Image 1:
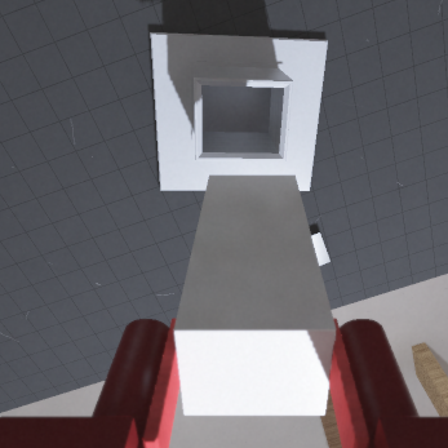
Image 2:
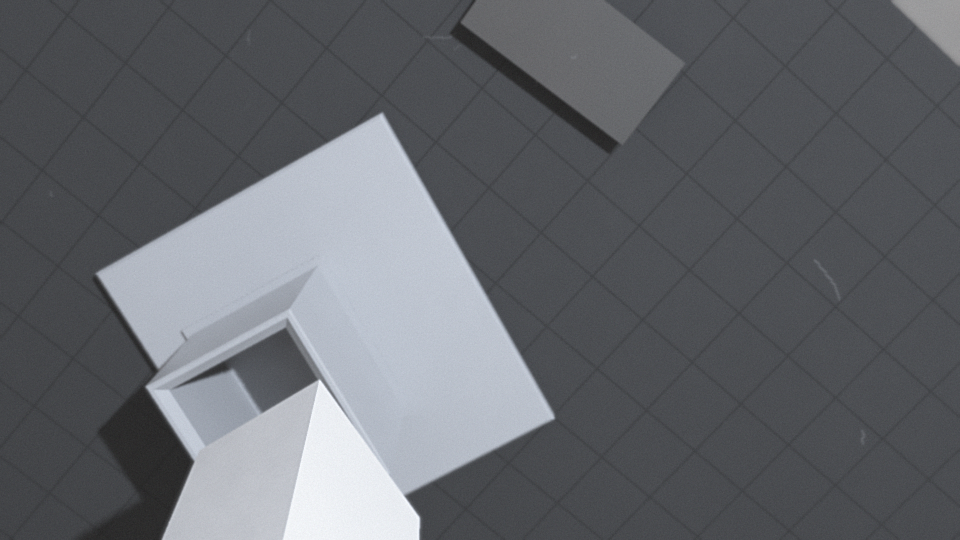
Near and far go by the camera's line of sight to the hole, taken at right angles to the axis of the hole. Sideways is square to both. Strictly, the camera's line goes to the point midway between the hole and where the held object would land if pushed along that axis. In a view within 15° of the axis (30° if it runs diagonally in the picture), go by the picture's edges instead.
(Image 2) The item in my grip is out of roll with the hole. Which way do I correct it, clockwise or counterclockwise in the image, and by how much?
Clockwise, by 2.5°.
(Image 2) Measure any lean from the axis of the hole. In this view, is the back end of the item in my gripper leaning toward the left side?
No
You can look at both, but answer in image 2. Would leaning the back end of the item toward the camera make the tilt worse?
No
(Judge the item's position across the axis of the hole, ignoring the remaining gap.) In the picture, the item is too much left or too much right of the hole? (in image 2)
Too much right
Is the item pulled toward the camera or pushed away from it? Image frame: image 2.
pulled
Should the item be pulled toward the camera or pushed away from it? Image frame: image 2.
pushed
